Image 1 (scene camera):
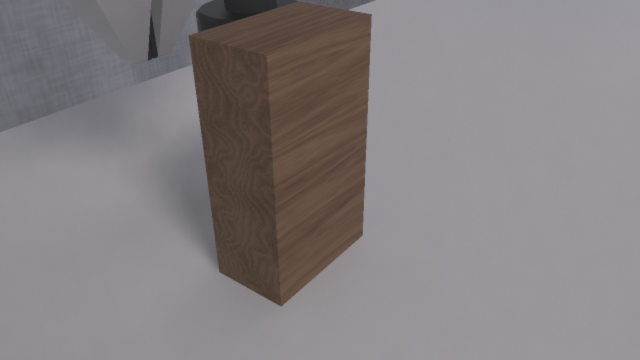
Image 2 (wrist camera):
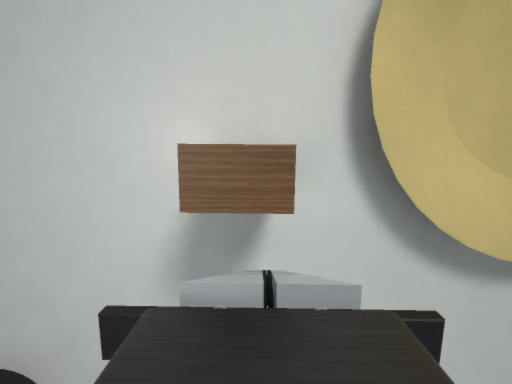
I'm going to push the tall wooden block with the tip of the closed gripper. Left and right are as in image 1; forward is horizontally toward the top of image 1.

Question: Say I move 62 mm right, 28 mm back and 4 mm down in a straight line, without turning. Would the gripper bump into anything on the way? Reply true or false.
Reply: true
